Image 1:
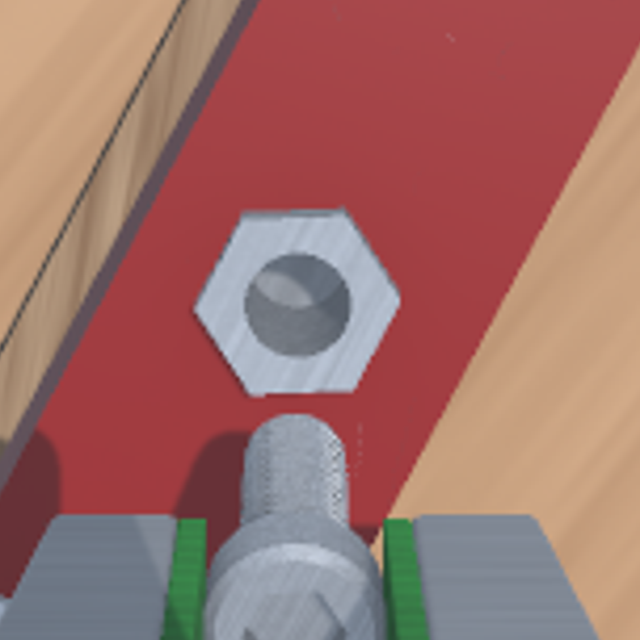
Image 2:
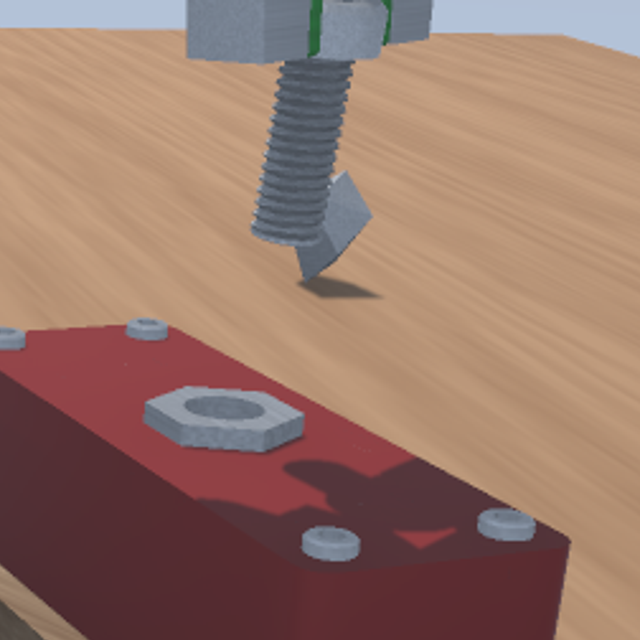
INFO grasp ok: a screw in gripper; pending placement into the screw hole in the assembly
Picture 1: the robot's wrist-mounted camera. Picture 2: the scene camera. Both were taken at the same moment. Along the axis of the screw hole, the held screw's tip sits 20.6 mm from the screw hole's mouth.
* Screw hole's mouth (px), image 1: (298, 305)
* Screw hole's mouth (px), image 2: (224, 407)
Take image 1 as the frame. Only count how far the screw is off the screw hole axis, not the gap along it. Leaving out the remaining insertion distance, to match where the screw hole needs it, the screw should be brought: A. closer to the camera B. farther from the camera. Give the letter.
A
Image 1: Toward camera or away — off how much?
6 mm away from the camera.
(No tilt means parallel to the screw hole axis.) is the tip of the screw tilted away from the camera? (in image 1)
no
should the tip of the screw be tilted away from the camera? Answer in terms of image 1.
yes
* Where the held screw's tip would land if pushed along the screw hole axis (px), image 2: (265, 419)
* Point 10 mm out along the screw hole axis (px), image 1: (298, 343)
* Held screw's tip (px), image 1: (294, 458)
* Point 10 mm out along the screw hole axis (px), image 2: (233, 321)
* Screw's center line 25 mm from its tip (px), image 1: (294, 631)
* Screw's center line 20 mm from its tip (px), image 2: (319, 50)
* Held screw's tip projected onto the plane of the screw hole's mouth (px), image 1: (294, 368)
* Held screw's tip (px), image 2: (285, 236)
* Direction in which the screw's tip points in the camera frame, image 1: [0.00, -0.14, 0.99]
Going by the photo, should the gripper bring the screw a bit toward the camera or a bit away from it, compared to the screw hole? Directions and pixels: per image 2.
A bit away from the camera, 3 mm.
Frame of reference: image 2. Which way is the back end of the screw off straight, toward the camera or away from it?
Toward the camera, by 3°.
